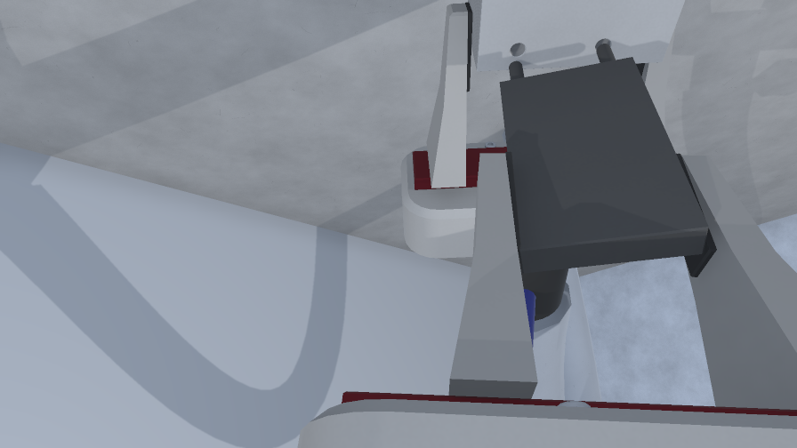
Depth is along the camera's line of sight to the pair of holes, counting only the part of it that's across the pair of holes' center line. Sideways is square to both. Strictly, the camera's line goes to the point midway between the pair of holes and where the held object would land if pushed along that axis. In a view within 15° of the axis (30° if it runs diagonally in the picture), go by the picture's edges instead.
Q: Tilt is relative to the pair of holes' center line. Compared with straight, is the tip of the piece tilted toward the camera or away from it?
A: The tip is tilted 4° away from the camera.
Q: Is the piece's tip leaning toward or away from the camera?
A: It's leaning away from the camera.
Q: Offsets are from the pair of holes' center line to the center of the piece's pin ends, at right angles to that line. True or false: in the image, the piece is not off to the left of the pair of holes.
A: False
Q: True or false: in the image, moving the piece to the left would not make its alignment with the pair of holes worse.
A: False
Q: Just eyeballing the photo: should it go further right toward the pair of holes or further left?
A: It should go further right.
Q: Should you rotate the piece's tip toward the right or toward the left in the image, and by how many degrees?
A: Toward the left, 4°
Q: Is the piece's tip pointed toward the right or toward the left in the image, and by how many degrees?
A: Toward the right, 4°
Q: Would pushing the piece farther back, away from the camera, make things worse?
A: Yes
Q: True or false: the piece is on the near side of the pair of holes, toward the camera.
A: False
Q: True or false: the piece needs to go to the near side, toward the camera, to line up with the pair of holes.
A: True
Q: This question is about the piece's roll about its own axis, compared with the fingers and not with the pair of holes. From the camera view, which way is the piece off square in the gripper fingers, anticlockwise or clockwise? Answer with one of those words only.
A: anticlockwise
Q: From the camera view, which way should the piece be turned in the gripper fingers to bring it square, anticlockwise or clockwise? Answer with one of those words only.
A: clockwise
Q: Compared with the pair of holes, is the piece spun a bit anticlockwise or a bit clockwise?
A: anticlockwise
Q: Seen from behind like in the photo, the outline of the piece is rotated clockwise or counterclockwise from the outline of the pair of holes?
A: counterclockwise
